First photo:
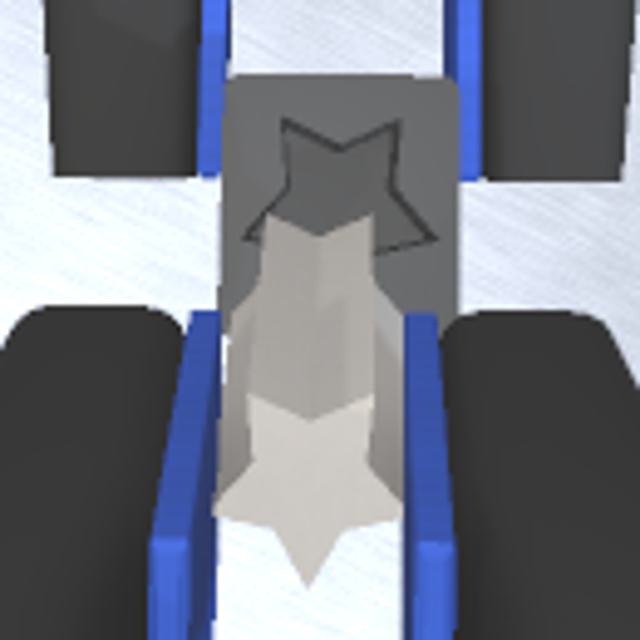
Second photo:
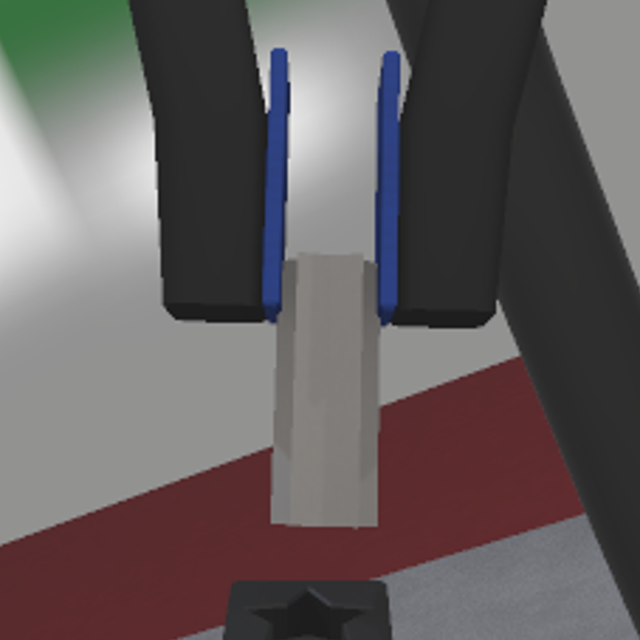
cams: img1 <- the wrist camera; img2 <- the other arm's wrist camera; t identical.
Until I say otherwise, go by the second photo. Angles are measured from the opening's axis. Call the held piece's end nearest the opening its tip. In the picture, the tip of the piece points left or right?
left
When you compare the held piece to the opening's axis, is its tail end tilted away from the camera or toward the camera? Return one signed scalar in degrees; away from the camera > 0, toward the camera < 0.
20.4
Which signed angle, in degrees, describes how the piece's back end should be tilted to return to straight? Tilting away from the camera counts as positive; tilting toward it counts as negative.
-20.4°
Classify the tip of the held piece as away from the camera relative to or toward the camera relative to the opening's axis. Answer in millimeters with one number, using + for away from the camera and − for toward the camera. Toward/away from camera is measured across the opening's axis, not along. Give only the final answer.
5.0
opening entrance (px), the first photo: (340, 205)
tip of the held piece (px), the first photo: (317, 287)
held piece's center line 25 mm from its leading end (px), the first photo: (309, 470)
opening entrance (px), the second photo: (308, 616)
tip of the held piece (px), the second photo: (323, 525)
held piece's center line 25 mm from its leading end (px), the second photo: (329, 272)
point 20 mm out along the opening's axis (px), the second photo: (307, 412)
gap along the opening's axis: 7.0 mm
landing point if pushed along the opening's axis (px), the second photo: (323, 594)
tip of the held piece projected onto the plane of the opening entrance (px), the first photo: (316, 286)
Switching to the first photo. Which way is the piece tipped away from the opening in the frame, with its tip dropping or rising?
rising
